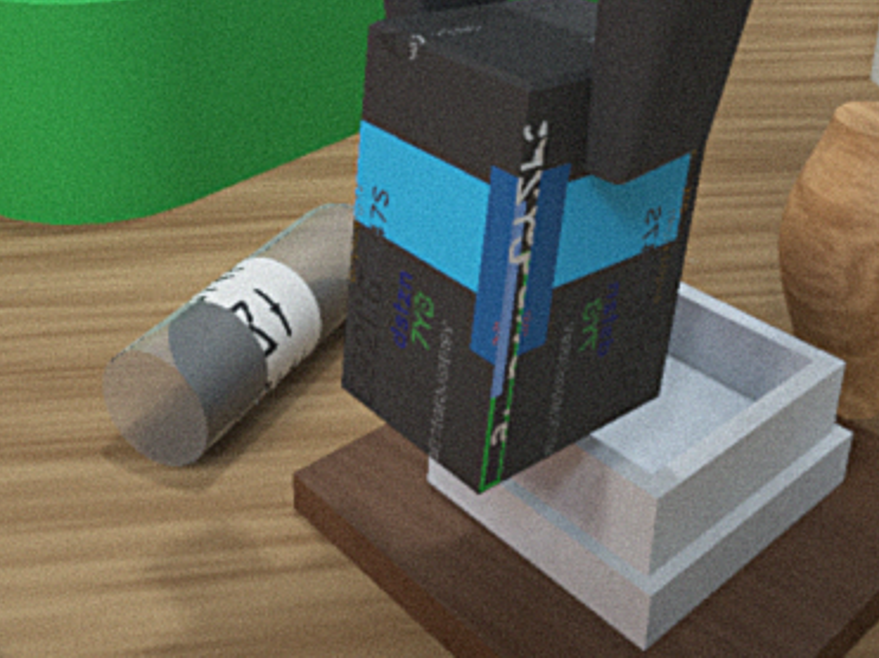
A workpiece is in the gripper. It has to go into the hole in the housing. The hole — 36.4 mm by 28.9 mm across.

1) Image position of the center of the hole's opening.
[650, 362]

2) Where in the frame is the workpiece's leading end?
[502, 396]

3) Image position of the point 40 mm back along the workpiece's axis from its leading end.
[543, 81]

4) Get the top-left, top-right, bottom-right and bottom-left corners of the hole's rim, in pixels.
[483, 364], [648, 278], [814, 360], [652, 474]

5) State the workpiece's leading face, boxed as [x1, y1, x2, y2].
[348, 321, 650, 494]

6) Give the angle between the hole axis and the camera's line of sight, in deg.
56.5°

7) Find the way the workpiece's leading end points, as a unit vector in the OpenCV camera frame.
[-0.09, 0.94, 0.32]

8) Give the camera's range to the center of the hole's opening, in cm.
16.2 cm

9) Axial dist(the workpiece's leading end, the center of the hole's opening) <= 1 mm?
No

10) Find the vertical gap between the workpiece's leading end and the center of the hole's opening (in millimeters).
8 mm

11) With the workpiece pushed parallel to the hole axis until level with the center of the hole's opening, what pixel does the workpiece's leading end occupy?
[498, 450]

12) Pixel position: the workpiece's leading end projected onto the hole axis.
[656, 314]

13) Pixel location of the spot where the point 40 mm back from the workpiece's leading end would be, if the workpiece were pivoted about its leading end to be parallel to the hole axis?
[520, 84]

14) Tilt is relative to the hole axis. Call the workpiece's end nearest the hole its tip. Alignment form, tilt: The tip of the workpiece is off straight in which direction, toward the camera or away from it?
The tip is off straight by 2.6° toward the camera.

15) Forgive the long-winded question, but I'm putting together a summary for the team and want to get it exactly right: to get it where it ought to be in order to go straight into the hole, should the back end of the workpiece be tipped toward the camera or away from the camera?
Toward

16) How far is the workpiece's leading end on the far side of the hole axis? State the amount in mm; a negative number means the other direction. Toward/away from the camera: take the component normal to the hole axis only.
-23

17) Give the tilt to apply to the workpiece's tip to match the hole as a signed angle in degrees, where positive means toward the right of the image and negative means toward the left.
+3.3°

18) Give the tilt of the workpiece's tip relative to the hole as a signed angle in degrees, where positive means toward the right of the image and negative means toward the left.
-3.3°
